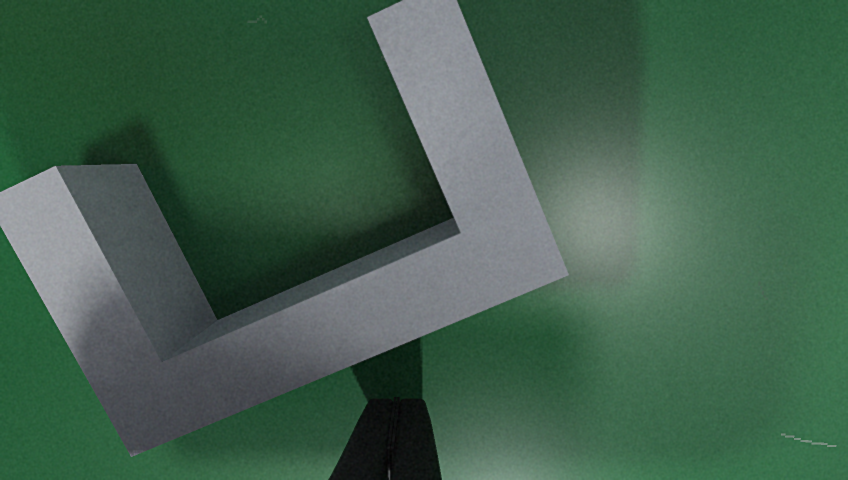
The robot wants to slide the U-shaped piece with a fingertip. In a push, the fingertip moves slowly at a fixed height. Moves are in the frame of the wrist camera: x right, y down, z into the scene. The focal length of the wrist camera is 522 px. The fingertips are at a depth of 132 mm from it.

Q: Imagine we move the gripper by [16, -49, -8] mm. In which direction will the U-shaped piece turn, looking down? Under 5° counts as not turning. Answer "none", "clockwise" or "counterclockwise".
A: counterclockwise
